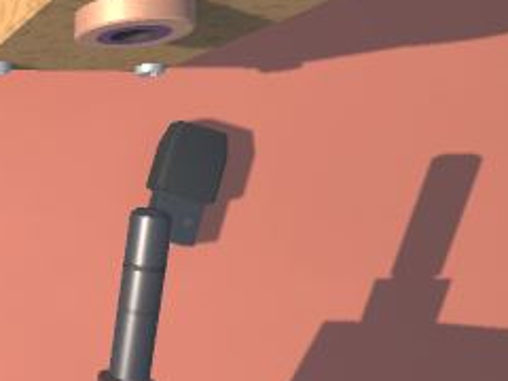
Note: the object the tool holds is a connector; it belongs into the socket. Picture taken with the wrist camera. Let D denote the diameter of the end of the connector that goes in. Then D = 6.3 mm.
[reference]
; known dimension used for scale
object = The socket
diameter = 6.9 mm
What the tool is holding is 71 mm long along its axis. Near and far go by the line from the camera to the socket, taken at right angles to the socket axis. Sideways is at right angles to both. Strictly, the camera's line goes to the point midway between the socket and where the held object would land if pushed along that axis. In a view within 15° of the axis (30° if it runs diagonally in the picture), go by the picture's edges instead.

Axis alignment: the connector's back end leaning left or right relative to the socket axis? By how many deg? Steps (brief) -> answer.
Tip at (152, 209)
20 mm back along its center line: (136, 325)
If it were straight, that would be at (152, 331)
The difference has a component of 16.3 px left
At about 6.82 px/mm, that's 16.3 / 6.82 = 2.4 mm
Its back end leans asin(2.4 / 20) = 7° that way, so its tip points right
Answer: Left, 7 degrees
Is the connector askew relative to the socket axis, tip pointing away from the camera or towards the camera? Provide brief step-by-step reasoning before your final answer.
If it were straight, the connector would be seen about 88° from end-on
It's seen about 97° from end-on
Its back end leans 97 - 88 = 9° away from the camera, so its tip points towards the camera
Answer: Towards
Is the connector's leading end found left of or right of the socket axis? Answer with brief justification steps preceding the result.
Tip at (152, 209), socket at (133, 35)
Gap along the axis ≈ 28.6 mm
Pushed straight in, it lands at (152, 36)
Its miss has a component of 19.5 px right
Scale that way ≈ 6.91 px/mm
Offset = 19.5 / 6.91 = 2.8 mm
Answer: Right
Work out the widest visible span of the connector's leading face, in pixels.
30 px
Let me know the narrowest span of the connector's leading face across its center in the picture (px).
4 px
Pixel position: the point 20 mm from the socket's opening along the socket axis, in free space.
(132, 156)
